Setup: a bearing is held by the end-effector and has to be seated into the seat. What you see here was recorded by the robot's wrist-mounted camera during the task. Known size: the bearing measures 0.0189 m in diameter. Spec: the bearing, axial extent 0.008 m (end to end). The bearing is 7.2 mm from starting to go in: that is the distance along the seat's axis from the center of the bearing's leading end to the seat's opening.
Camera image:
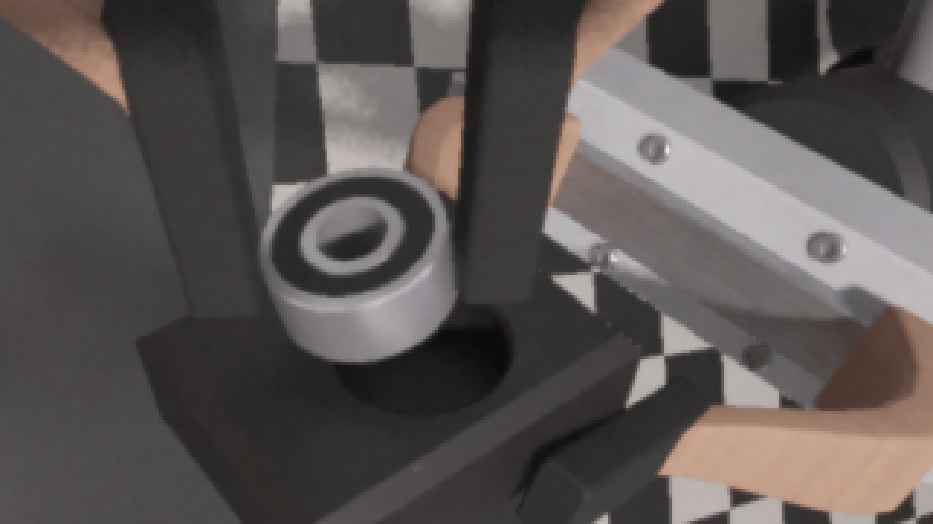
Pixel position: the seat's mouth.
(419, 341)
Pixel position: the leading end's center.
(367, 288)
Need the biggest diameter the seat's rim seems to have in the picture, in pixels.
179 px
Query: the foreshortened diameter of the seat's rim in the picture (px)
131 px
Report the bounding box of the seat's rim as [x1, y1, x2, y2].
[330, 279, 508, 411]
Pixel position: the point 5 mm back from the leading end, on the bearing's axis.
(357, 254)
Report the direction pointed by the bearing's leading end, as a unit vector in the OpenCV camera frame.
[0.20, 0.52, 0.83]
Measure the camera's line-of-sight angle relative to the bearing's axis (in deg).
44°
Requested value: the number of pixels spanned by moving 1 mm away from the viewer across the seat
6.8
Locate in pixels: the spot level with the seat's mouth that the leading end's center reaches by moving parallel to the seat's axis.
(368, 336)
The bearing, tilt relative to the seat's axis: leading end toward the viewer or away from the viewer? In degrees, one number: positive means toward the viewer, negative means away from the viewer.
-4
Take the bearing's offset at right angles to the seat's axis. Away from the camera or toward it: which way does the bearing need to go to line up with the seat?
toward
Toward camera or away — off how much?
0.7 mm away from the camera.
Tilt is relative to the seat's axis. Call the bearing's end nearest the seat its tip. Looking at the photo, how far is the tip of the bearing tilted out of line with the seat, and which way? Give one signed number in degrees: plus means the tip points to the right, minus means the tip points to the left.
10°
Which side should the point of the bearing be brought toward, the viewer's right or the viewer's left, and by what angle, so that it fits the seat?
The viewer's left, 10°
